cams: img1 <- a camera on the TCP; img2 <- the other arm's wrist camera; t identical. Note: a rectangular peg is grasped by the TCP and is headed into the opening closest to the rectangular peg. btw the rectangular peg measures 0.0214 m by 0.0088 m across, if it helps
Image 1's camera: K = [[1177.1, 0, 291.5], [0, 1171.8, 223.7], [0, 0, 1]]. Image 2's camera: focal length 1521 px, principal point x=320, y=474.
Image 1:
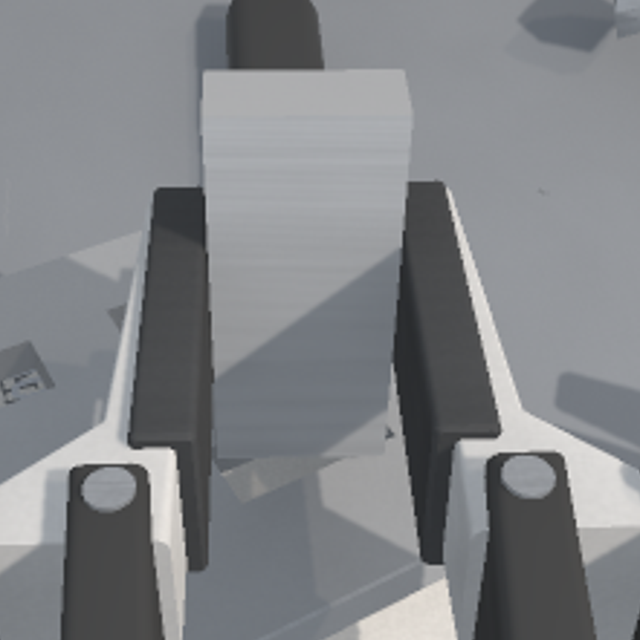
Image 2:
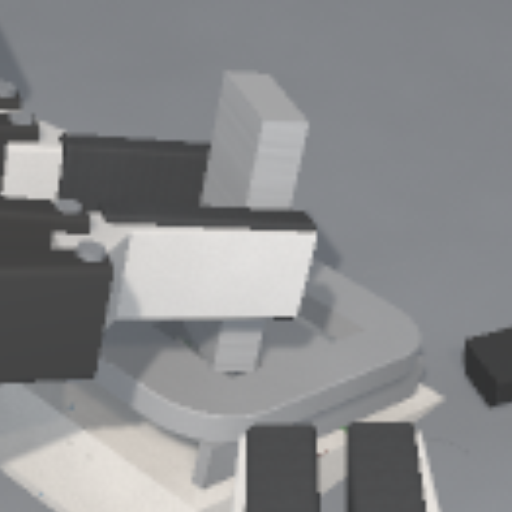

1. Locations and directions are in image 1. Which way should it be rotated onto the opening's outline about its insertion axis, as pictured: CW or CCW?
CCW
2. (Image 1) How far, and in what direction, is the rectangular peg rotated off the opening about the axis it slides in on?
28 degrees clockwise
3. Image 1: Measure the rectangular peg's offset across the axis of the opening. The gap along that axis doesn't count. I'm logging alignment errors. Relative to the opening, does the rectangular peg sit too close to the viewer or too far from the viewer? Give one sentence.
It sits too far from the viewer.
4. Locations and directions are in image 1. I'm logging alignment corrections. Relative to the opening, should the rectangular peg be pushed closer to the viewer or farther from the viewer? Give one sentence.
It should be pushed closer to the viewer.
